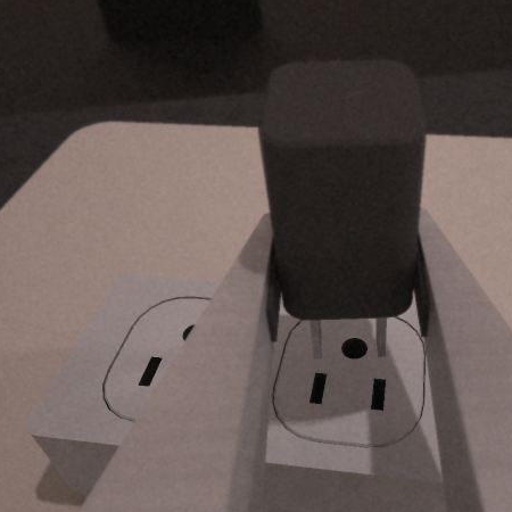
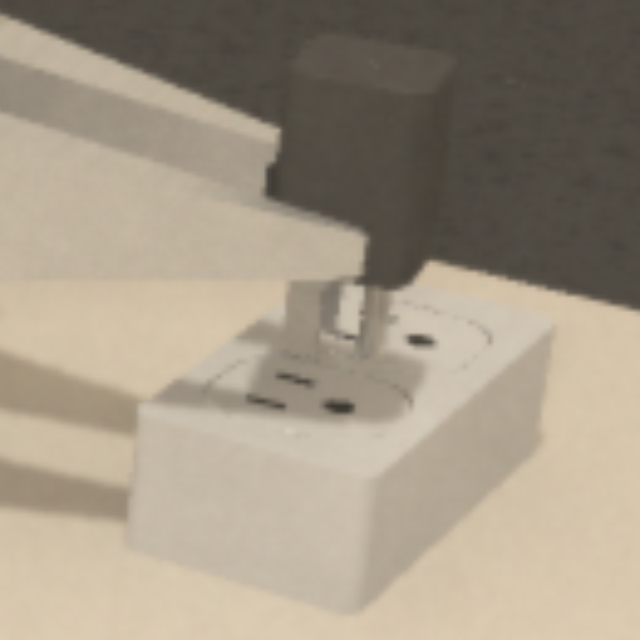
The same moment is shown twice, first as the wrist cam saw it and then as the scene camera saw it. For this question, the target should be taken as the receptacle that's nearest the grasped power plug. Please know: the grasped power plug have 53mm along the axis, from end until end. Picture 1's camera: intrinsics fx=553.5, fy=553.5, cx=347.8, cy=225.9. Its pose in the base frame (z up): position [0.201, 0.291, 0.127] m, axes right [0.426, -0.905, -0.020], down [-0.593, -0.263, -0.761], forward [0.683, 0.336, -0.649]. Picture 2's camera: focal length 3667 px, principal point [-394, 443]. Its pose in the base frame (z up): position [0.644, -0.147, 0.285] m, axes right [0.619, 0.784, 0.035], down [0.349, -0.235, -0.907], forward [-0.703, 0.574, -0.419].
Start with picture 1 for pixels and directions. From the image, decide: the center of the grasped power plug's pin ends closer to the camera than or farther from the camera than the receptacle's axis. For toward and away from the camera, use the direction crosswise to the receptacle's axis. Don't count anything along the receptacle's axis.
Farther

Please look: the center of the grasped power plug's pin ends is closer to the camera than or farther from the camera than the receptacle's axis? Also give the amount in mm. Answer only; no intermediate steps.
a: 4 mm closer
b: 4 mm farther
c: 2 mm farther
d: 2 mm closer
b

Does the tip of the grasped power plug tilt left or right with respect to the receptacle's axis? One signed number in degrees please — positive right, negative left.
0

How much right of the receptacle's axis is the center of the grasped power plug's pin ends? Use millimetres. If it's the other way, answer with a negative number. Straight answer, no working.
0

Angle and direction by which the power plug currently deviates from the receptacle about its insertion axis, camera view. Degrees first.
9° counterclockwise

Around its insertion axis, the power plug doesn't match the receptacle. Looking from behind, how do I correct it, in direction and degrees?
Clockwise by 9°

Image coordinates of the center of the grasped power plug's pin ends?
[348, 326]

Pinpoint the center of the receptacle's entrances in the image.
[351, 370]

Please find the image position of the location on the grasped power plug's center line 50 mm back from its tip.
[342, 112]

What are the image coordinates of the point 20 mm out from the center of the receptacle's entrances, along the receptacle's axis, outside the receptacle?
[349, 308]

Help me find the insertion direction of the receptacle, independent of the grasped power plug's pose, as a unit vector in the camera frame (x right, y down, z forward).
[0.02, 0.76, 0.65]

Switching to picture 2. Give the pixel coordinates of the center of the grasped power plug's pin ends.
[336, 348]

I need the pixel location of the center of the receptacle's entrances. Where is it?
[308, 398]

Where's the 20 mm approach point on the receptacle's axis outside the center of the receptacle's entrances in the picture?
[321, 293]

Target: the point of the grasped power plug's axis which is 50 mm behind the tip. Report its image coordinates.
[371, 76]

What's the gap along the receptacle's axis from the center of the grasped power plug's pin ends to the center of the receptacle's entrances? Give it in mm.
10 mm

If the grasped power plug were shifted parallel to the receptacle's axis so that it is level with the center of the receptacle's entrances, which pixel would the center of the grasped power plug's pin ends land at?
[329, 402]

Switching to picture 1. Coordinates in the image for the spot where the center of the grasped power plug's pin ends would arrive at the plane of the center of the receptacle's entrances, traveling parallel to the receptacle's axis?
[349, 355]

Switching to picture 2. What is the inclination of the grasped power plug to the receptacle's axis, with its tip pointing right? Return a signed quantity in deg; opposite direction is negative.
0
